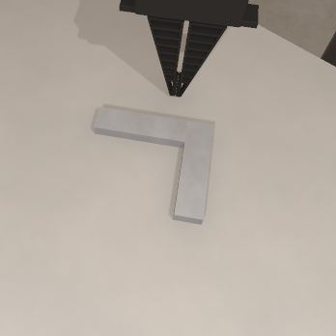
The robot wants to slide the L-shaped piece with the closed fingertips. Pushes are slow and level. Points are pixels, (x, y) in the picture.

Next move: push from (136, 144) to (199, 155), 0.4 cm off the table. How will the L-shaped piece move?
It slides along with almost no turn.
